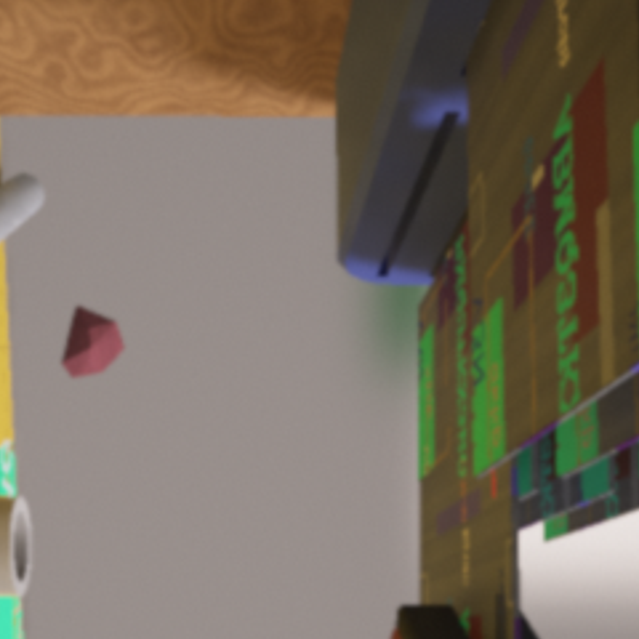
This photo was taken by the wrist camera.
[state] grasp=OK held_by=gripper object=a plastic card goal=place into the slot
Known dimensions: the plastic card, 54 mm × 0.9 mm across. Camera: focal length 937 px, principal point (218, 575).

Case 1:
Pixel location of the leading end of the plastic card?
(456, 243)
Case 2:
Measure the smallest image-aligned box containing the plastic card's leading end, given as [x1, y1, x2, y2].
[418, 157, 509, 304]
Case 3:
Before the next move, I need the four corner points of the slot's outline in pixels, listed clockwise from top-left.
(444, 112), (460, 112), (387, 276), (376, 276)
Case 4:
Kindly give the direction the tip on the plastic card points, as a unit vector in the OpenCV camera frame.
[0.01, -1.00, 0.09]
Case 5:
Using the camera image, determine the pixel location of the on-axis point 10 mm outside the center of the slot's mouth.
(411, 268)
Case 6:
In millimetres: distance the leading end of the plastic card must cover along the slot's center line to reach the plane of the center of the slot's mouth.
8 mm
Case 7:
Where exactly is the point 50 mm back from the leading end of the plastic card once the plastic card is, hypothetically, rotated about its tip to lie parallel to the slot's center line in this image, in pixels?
(461, 558)
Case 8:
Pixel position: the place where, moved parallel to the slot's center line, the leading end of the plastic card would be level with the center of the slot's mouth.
(455, 193)
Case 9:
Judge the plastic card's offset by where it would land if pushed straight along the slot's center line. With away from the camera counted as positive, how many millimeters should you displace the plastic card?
4 mm
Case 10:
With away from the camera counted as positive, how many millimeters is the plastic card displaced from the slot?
-4 mm
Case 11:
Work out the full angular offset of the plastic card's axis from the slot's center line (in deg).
0°
